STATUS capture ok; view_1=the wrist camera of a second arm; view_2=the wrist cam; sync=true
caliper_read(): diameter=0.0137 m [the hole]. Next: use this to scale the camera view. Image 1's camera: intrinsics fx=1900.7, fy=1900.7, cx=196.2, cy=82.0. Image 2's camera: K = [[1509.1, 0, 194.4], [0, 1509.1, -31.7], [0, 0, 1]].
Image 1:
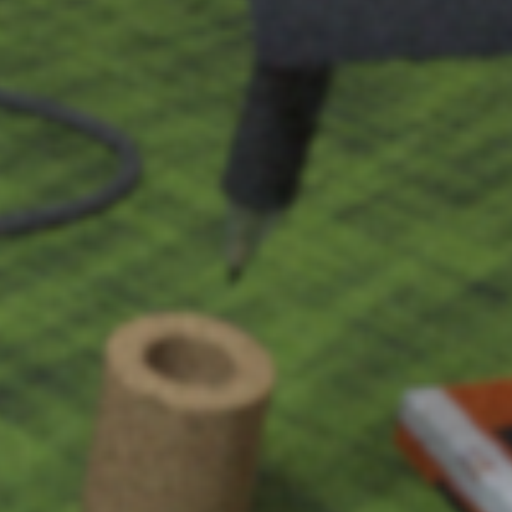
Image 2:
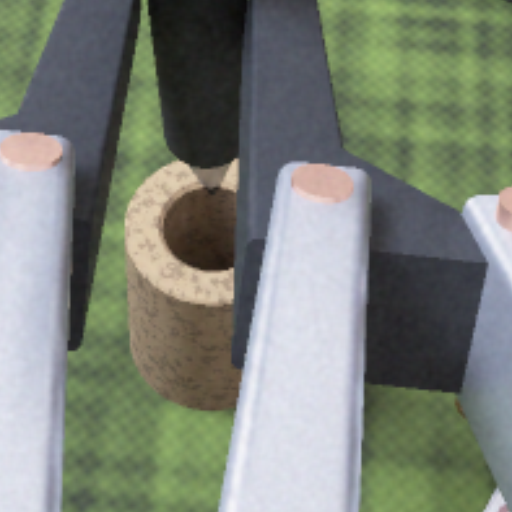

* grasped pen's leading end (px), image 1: [231, 283]
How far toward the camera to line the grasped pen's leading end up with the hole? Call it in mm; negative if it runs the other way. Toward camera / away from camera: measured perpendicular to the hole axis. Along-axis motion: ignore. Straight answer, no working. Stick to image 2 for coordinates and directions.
-4.1
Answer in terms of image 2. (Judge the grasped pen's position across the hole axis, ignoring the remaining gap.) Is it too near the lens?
Yes
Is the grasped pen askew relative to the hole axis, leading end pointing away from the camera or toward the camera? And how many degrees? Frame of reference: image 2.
away, 7°
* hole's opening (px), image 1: [191, 357]
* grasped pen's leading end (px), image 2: [212, 191]
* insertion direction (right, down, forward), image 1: [-0.15, 0.91, 0.40]
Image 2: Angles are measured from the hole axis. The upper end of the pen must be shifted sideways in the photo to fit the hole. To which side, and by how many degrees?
Right, 3°
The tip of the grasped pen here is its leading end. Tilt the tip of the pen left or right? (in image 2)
Left
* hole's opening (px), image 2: [212, 225]
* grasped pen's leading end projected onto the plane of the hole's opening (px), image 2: [210, 251]
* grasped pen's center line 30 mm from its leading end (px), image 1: [284, 100]
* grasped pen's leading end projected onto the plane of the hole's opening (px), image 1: [215, 369]
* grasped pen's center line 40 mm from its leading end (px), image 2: [198, 14]
